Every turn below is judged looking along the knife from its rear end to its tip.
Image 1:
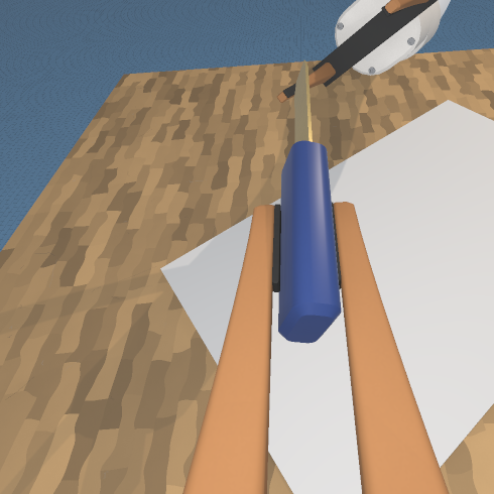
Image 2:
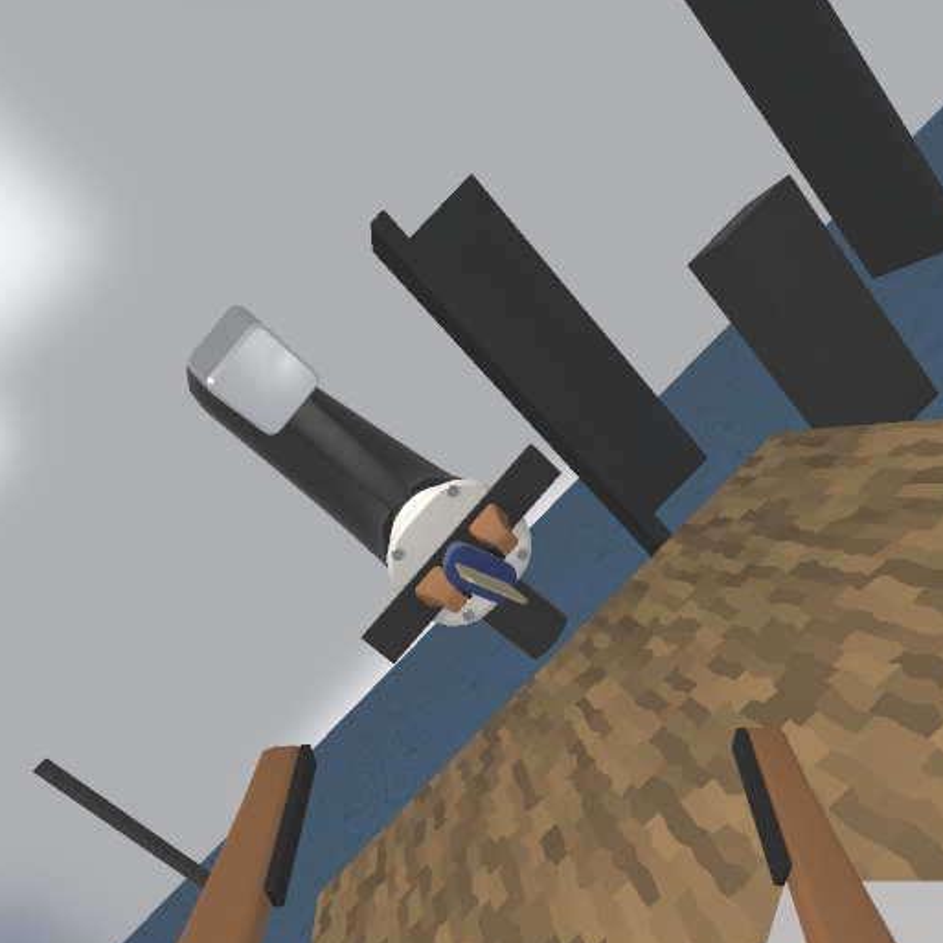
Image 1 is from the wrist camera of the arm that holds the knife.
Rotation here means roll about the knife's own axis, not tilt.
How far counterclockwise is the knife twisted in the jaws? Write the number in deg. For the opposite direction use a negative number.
-19

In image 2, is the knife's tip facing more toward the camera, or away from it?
toward

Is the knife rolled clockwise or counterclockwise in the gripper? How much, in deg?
clockwise, 19 degrees
